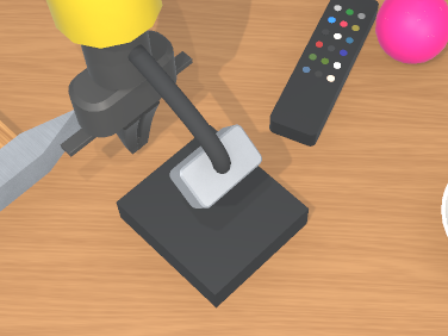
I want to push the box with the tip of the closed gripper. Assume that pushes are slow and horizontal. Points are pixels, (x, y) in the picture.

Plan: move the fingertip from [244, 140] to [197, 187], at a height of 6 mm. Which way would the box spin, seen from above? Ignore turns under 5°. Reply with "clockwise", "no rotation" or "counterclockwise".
counterclockwise
